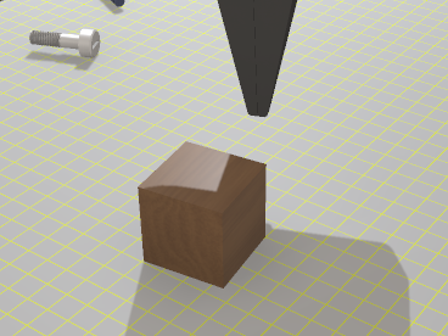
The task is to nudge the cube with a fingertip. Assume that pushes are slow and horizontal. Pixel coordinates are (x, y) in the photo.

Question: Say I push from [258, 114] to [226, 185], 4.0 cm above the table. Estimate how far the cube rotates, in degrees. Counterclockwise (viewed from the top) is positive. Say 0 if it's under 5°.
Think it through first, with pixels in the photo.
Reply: In the photo, it goes mostly down.
The center of mass is at [204, 213]. Projected to the push's height, it's at [203, 183].
The push's line passes right of the center of mass.
Pushing down, right of the center of mass, turns it clockwise.
Answer: -17
